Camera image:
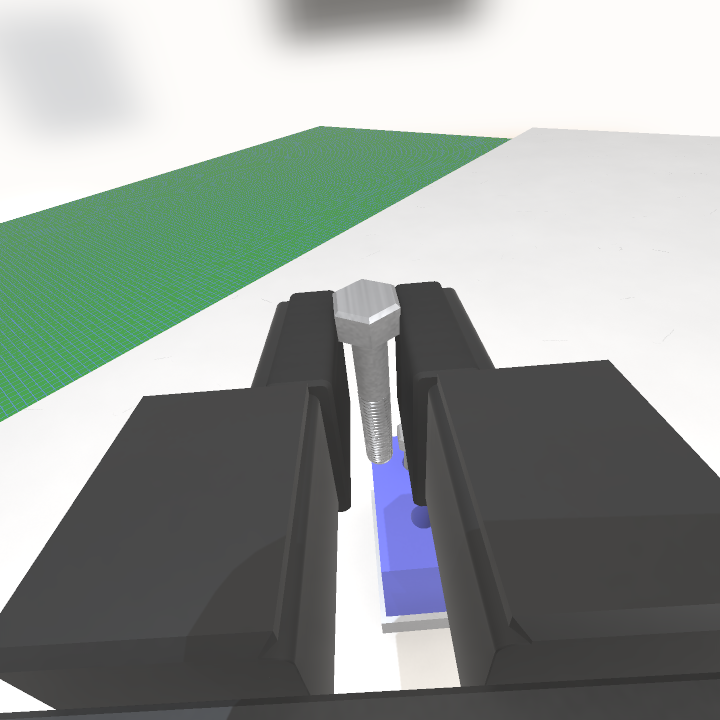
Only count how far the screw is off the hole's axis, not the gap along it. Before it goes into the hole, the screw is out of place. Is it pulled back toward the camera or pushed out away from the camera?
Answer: Pulled back

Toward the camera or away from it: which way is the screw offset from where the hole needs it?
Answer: Toward

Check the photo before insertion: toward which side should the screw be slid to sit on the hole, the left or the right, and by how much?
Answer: The right, 11 mm

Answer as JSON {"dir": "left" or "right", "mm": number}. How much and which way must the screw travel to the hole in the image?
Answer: {"dir": "right", "mm": 11}

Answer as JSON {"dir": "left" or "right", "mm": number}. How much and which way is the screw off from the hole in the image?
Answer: {"dir": "left", "mm": 11}

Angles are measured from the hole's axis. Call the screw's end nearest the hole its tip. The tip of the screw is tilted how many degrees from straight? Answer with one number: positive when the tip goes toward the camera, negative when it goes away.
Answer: -5°
